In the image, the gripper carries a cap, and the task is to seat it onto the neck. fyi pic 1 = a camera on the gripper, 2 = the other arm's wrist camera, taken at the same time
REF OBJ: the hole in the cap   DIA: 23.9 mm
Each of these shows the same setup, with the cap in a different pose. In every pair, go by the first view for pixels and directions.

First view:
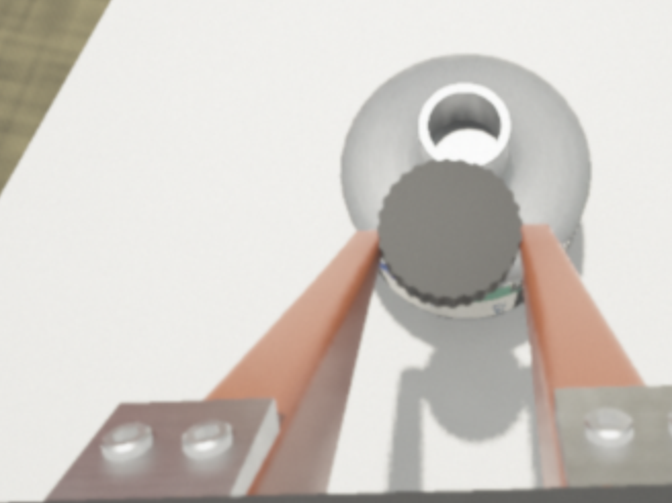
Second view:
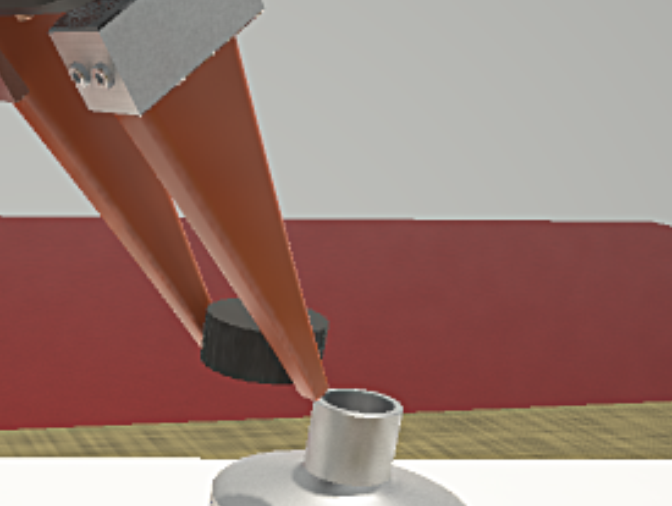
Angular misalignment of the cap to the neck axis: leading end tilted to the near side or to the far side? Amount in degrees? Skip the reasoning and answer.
0°
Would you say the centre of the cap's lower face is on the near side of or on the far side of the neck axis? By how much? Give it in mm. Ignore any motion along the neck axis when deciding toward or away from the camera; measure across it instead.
Near side, 32.0 mm
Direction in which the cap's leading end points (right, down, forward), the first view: [-0.02, 0.30, 0.95]

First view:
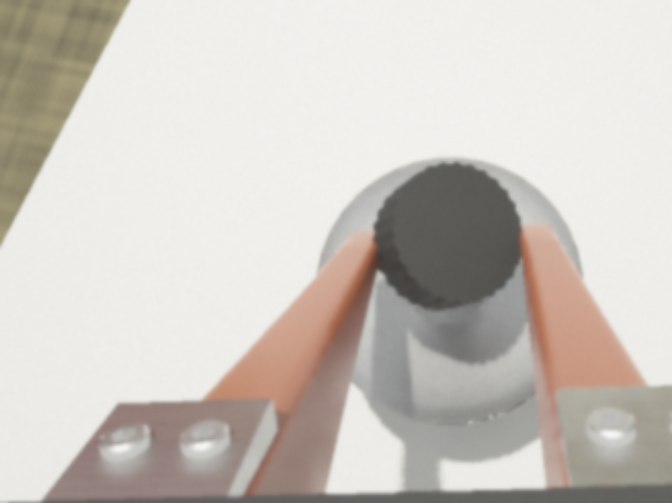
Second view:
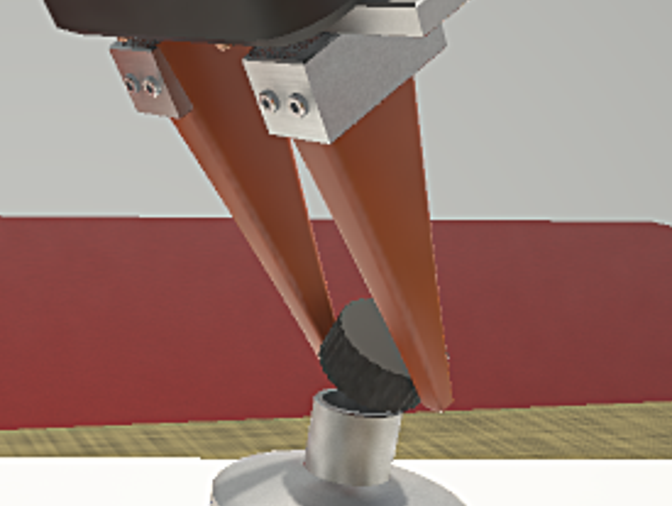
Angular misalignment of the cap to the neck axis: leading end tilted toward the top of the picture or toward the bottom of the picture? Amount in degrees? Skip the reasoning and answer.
Up, 1°
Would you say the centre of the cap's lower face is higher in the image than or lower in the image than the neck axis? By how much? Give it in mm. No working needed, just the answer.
Higher, 2.6 mm
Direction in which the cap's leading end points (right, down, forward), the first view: [-0.42, 0.24, 0.88]

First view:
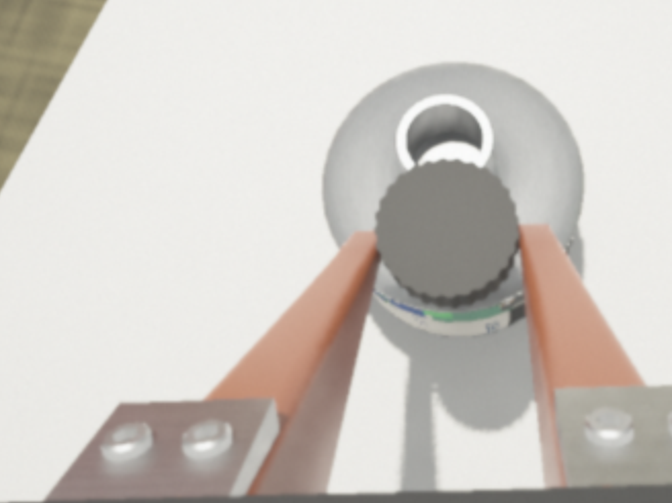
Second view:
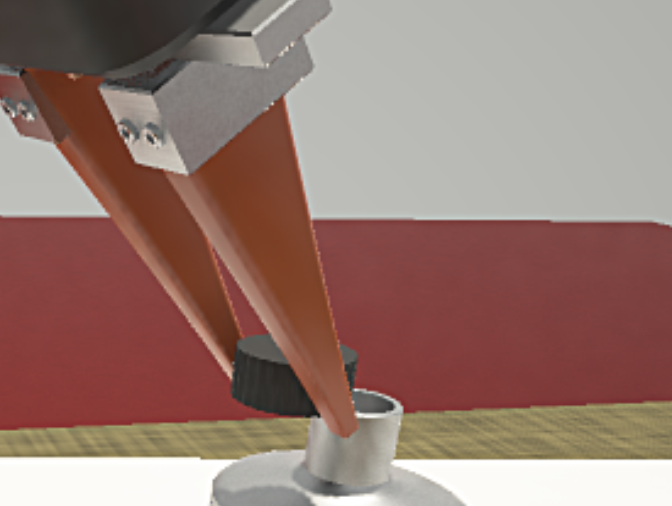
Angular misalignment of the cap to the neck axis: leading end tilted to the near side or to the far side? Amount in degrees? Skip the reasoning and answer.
0°
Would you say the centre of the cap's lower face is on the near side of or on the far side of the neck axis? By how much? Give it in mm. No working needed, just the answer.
Near side, 25.3 mm
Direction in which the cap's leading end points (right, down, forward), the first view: [0.07, 0.30, 0.95]
